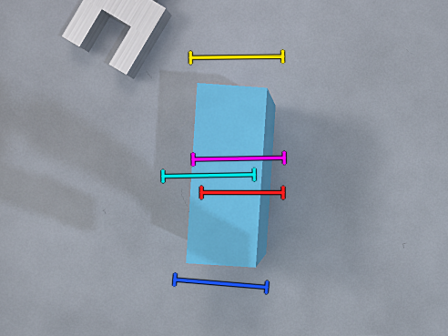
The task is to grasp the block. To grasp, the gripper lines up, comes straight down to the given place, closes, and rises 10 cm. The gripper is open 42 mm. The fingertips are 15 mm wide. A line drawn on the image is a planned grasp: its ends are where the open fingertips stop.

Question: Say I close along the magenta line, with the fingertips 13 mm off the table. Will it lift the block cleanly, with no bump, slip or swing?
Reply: Yes
